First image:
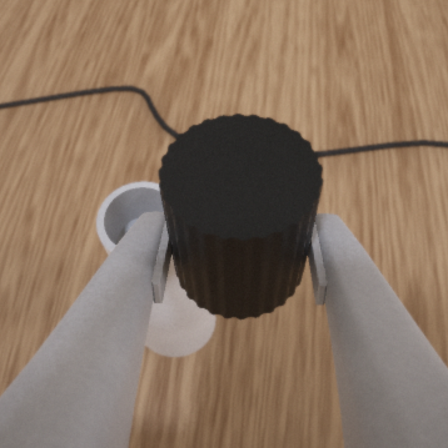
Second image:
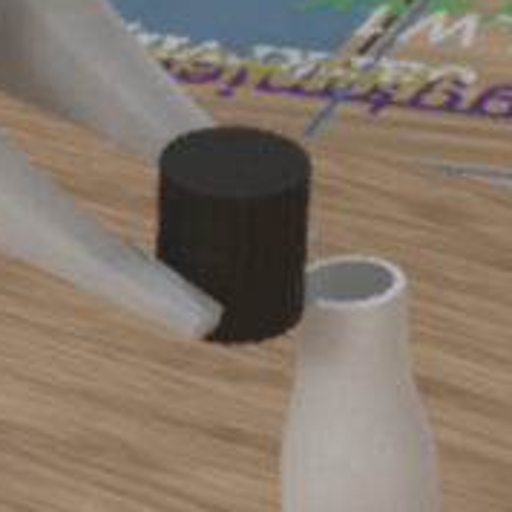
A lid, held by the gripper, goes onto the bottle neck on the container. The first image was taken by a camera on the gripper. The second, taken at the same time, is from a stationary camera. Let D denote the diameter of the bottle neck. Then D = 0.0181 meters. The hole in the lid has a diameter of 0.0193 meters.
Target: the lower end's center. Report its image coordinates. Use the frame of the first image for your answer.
[239, 261]
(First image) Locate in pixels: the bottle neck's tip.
[139, 218]
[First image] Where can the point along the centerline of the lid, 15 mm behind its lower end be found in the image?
[240, 214]
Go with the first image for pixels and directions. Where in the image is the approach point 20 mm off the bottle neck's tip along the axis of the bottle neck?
[121, 161]
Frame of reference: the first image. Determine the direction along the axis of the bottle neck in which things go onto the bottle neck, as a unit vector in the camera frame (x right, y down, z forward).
[0.01, 0.66, 0.75]
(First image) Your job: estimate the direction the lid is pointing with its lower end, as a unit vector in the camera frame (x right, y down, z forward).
[0.01, 0.74, 0.67]
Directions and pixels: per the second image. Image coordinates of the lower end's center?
[229, 306]
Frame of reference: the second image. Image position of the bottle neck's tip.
[348, 280]
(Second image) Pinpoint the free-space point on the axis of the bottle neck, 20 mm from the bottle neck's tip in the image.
[342, 167]
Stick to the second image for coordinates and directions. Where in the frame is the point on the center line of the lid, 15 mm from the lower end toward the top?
[232, 223]
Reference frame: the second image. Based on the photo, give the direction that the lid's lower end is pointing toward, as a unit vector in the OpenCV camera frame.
[0.02, 0.87, 0.50]
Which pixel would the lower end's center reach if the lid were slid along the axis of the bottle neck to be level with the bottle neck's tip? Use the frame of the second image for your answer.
[230, 321]
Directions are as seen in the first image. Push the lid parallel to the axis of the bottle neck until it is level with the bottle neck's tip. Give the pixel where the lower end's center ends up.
[239, 266]
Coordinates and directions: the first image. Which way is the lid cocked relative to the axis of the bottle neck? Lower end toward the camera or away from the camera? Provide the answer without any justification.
Toward
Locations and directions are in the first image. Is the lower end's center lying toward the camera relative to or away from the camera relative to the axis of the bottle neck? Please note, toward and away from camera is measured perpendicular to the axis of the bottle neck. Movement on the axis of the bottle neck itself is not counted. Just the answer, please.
Toward
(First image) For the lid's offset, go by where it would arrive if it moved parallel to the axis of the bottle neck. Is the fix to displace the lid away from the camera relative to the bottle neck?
Yes
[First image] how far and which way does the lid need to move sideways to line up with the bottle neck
17.2 mm left
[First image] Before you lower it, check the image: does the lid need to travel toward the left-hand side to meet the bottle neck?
Yes
